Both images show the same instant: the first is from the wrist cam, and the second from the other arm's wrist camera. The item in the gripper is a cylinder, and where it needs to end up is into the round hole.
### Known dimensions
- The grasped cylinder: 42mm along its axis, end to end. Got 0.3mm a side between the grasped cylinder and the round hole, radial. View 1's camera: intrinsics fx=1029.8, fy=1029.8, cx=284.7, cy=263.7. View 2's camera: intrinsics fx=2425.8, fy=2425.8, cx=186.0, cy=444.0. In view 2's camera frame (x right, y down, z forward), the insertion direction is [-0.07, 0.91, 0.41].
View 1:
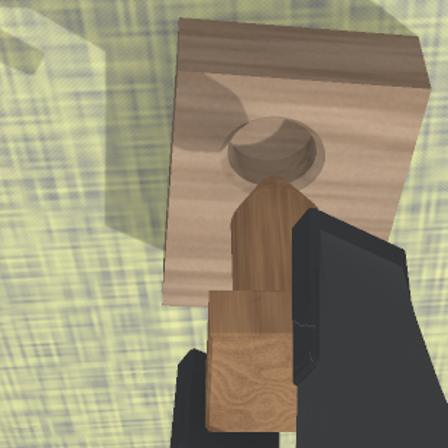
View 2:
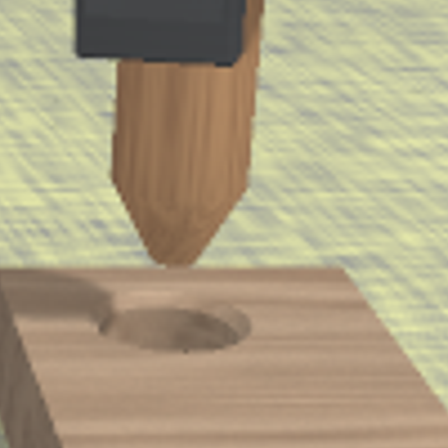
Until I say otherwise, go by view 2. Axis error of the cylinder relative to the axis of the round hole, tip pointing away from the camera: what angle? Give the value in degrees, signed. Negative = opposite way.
0
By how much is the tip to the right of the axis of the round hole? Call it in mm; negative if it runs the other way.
0
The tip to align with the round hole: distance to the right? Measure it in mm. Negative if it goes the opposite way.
0
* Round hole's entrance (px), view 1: [272, 158]
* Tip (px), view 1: [273, 187]
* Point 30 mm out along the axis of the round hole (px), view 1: [282, 287]
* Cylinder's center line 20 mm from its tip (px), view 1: [280, 274]
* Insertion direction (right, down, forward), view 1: [-0.06, -0.73, 0.68]
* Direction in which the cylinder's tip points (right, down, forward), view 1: [-0.06, -0.73, 0.68]
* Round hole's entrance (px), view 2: [169, 320]
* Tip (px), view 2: [173, 258]
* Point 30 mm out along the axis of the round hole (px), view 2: [189, 57]
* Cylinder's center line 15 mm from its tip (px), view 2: [183, 126]
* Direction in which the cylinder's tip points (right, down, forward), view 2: [-0.07, 0.91, 0.41]
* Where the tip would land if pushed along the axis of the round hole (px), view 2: [168, 320]
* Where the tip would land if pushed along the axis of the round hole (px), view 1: [271, 158]
